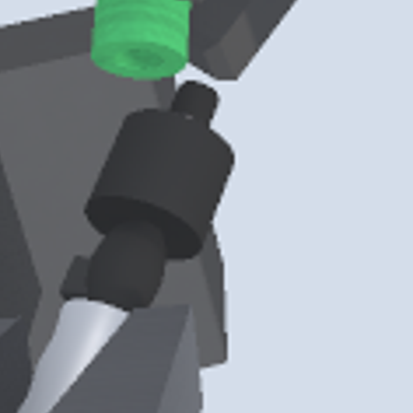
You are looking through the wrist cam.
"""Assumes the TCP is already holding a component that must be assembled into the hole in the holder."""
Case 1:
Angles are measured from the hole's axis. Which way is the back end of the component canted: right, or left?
It's canted left.

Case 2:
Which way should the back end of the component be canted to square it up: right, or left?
It should be canted right.

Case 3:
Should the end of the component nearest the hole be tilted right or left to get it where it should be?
left

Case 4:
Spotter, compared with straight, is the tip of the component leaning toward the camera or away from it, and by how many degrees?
Away from the camera, 9°

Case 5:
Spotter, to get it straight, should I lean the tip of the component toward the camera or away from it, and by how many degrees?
Toward the camera, 9°

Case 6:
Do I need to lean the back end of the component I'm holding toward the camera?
No.

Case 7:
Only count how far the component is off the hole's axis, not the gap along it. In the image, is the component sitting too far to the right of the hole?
Yes
